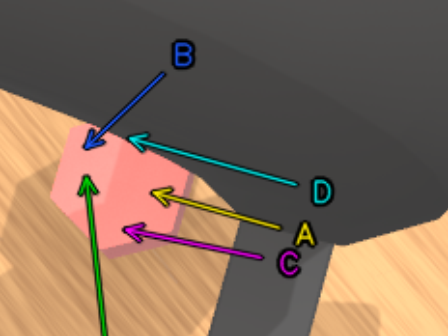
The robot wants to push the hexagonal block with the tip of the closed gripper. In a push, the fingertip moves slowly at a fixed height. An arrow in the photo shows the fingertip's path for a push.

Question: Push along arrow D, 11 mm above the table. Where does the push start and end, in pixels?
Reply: From [296, 184] to [130, 138]

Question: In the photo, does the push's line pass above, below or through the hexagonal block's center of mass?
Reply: Above it

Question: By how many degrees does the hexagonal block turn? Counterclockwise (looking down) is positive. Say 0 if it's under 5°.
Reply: 36
